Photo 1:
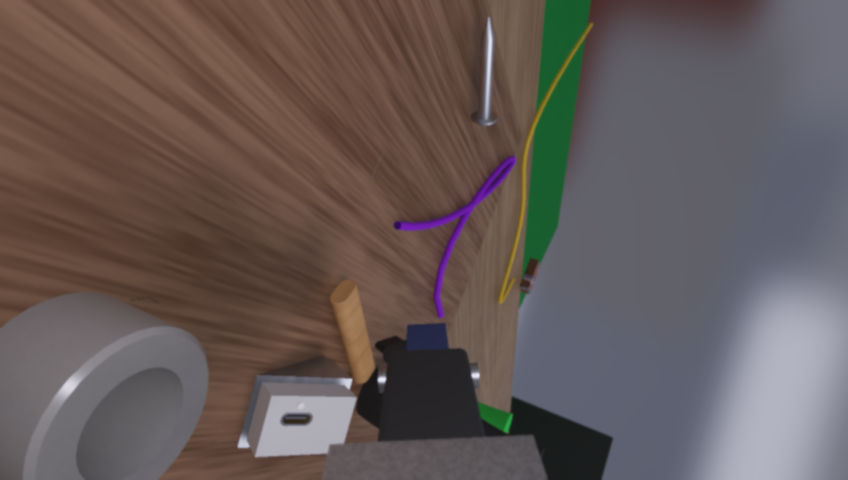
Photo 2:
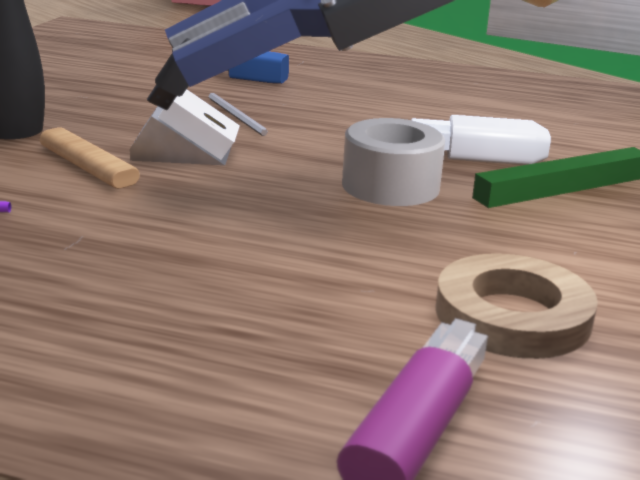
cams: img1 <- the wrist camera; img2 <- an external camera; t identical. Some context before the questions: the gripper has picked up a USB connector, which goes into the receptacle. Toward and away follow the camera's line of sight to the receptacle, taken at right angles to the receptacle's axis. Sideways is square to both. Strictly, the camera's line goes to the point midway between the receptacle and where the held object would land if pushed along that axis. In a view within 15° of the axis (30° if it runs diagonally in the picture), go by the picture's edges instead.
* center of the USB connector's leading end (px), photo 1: [386, 341]
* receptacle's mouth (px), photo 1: [296, 419]
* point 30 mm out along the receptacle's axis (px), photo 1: [339, 478]
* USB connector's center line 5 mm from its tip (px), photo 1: [394, 347]
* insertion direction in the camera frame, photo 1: [-0.54, -0.22, 0.81]
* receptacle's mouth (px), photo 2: [214, 121]
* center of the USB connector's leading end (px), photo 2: [157, 104]
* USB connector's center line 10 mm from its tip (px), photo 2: [172, 81]
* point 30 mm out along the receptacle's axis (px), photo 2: [260, 56]
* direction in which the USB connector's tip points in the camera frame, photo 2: [-0.59, 0.71, 0.39]
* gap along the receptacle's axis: 2.8 mm
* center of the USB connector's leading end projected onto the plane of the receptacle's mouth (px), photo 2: [152, 111]
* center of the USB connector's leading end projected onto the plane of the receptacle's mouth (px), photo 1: [382, 338]
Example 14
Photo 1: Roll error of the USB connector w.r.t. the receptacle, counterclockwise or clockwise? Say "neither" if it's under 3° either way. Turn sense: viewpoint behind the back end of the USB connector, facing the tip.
counterclockwise
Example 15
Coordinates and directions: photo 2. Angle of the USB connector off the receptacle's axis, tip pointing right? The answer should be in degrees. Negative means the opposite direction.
0
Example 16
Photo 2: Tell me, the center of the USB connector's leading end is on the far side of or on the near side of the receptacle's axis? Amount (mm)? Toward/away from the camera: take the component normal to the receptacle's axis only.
near side, 27.4 mm
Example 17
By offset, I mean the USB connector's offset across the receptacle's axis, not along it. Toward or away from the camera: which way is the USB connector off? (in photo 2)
Toward the camera
